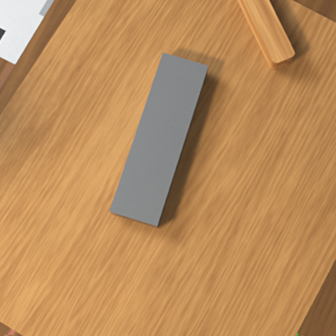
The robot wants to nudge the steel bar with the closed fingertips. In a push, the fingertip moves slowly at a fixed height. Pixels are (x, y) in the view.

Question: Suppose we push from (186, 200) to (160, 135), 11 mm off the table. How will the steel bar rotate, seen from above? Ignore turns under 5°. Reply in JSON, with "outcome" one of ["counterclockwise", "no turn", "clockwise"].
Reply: {"outcome": "clockwise"}
